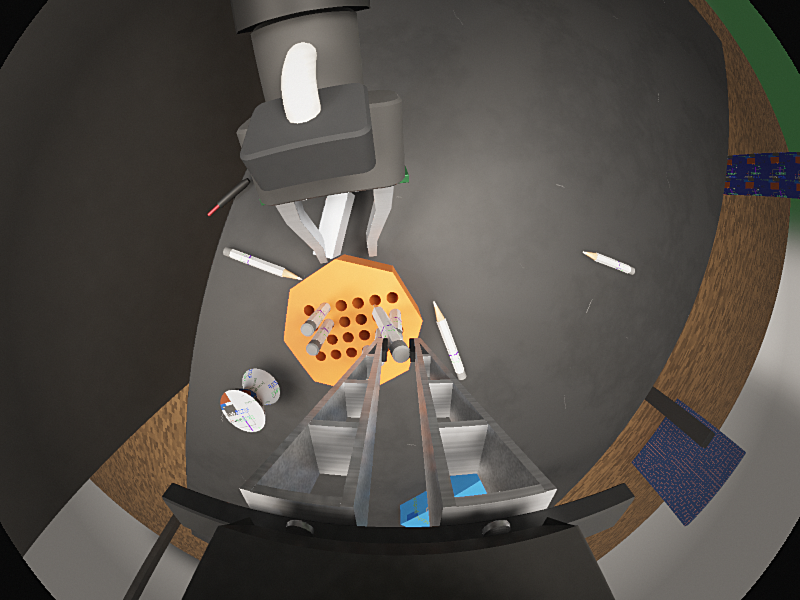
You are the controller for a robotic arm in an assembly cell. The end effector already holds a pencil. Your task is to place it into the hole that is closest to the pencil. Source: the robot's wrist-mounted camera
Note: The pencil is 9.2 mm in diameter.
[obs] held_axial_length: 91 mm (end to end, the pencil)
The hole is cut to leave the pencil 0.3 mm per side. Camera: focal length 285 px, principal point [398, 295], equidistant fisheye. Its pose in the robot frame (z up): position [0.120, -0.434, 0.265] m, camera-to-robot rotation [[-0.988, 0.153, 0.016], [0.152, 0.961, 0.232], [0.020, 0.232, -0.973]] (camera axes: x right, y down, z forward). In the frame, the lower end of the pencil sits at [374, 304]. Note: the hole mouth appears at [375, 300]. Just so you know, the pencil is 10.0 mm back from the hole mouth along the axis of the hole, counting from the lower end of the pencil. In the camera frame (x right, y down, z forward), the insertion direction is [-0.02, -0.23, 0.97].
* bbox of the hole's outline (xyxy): [369, 294, 381, 306]
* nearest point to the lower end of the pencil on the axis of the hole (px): [374, 303]
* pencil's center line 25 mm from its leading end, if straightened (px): [372, 314]
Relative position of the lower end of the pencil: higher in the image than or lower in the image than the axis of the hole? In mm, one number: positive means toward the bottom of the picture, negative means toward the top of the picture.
1
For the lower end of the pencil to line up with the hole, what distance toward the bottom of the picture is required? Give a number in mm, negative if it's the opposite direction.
-1
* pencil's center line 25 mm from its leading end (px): [379, 314]
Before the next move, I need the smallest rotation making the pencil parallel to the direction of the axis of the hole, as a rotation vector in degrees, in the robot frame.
[2, 12, 0]
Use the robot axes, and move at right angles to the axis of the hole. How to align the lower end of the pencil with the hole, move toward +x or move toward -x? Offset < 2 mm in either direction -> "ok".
ok
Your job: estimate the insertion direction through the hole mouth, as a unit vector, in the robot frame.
[0.00, 0.00, -1.00]
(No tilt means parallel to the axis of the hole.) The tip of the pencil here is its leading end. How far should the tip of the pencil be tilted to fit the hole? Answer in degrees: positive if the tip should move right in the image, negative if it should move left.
+12°
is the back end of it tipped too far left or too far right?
right
